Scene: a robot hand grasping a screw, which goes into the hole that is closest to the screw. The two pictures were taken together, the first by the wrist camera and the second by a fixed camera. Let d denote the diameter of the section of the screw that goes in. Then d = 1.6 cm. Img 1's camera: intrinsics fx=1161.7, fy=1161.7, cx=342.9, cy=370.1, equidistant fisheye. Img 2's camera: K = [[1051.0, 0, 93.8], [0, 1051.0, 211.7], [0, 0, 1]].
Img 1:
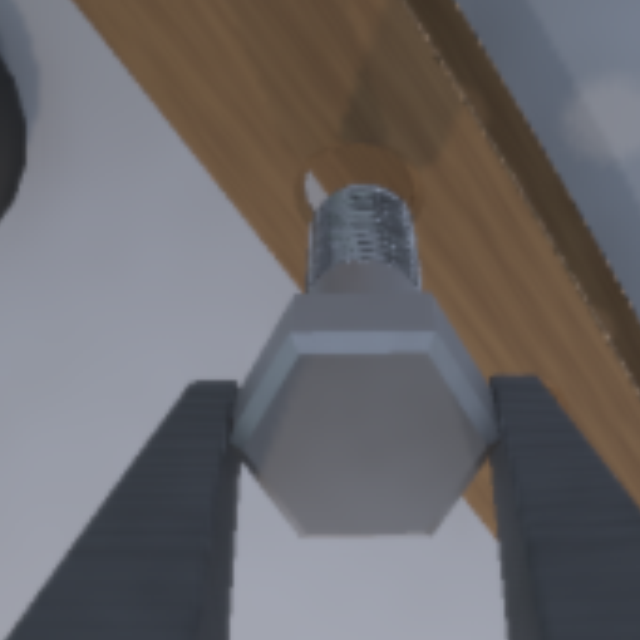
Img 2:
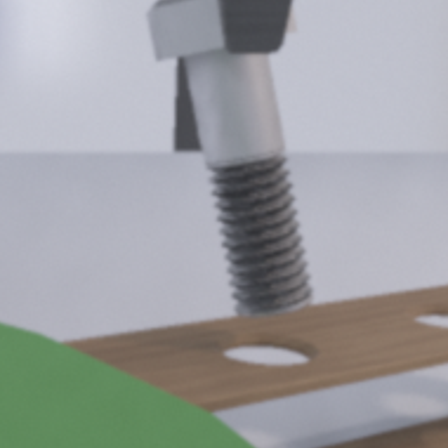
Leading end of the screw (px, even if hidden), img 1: (362,231)
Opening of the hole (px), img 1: (359,194)
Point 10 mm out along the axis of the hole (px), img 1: (356,231)
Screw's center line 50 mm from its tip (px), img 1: (364,393)
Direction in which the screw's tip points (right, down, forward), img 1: [0.01, -0.47, 0.88]
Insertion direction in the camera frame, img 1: [0.05, -0.66, 0.75]
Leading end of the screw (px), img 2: (274,306)
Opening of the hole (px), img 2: (266,348)
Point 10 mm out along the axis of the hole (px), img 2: (269,298)
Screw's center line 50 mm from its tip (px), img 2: (224,50)
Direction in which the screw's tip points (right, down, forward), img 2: [0.21, 0.97, 0.12]
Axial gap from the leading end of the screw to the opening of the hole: 8 mm
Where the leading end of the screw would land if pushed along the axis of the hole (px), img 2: (272,347)
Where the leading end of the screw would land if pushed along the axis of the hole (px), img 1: (364,202)

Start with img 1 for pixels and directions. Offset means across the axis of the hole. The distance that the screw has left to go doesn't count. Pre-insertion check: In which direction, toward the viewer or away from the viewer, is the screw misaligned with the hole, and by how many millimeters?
Away from the viewer, 1 mm

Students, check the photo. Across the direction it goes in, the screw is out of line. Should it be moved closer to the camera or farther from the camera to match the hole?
Closer

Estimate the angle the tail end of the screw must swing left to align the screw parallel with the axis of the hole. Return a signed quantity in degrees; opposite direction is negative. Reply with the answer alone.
+1

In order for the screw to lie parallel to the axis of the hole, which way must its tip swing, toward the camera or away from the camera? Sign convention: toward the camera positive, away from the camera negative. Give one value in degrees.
+14
